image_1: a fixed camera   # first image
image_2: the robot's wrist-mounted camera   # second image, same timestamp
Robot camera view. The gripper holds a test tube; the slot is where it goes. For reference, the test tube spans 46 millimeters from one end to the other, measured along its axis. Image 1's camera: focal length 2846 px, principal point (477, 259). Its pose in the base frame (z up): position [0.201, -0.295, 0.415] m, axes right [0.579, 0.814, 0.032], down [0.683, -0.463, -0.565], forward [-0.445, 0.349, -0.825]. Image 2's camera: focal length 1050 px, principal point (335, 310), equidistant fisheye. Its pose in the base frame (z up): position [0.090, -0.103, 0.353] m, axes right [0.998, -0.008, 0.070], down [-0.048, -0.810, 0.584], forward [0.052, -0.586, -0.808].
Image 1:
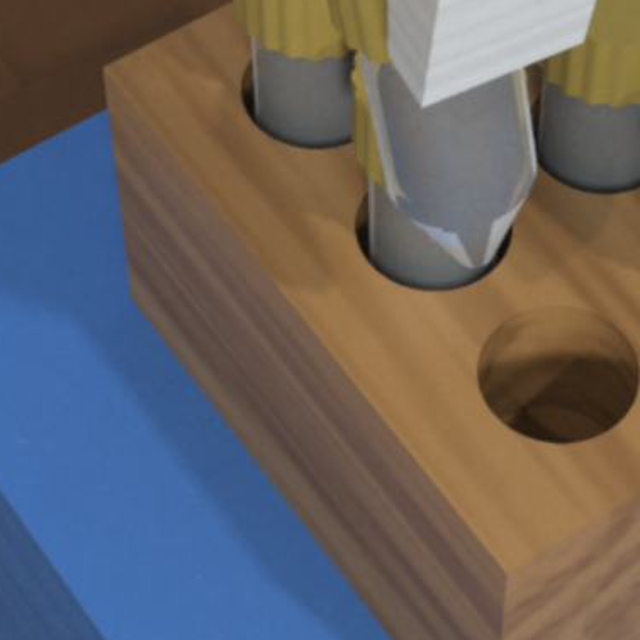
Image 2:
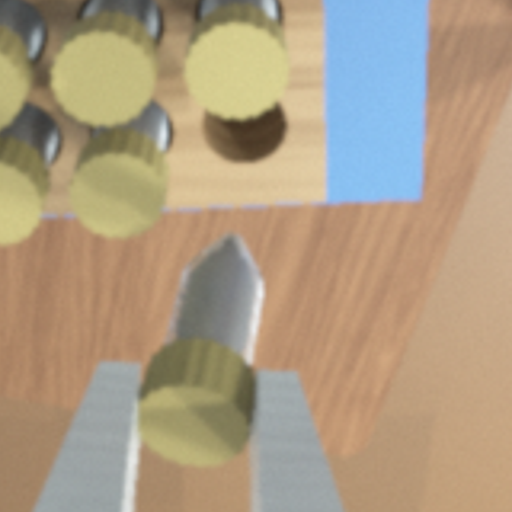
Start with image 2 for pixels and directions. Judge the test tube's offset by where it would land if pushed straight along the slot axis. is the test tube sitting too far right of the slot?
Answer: no
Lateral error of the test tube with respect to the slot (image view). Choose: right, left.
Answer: Left
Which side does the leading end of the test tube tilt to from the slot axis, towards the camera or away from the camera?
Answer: towards
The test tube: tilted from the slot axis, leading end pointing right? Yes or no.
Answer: yes
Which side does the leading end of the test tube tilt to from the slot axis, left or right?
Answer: right
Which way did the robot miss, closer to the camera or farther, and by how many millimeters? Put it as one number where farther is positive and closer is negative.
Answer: +9.8 mm
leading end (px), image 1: (475, 253)
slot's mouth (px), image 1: (558, 373)
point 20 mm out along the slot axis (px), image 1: (570, 263)
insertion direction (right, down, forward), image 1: [-0.03, 0.56, 0.82]
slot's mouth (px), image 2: (244, 126)
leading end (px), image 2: (232, 239)
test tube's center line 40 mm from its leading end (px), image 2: (197, 399)
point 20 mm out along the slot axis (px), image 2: (244, 174)
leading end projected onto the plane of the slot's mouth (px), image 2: (233, 170)
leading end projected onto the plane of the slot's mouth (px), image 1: (466, 400)
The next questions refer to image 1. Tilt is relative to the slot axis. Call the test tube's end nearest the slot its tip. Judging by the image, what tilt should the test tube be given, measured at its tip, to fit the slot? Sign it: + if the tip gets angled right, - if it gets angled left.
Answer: -8°
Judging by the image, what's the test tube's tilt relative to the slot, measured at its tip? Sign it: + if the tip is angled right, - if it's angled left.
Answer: 8°
